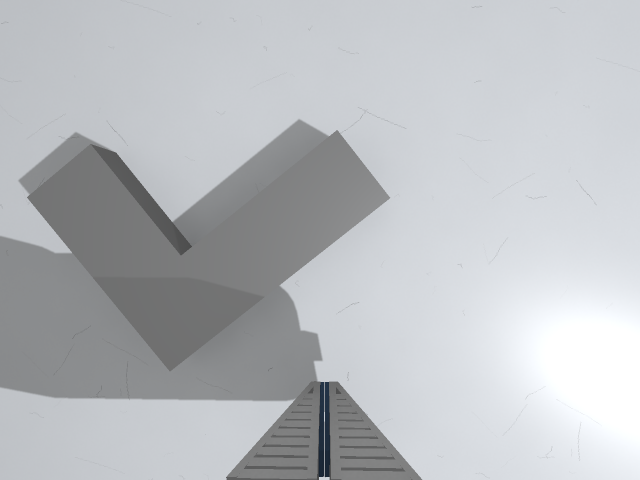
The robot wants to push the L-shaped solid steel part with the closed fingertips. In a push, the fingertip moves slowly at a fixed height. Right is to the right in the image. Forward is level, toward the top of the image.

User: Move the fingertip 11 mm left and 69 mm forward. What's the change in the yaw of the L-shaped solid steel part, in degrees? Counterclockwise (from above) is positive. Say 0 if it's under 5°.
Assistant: 25

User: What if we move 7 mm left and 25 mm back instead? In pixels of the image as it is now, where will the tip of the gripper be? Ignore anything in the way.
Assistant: (306, 456)
